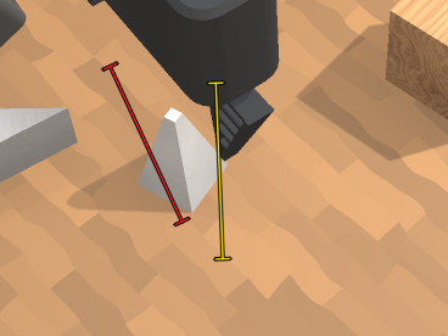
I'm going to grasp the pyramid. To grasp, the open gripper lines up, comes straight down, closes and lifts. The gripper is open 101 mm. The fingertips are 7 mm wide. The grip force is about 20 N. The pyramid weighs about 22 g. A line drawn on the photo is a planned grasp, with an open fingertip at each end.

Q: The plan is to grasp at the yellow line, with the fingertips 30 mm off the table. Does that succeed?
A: No
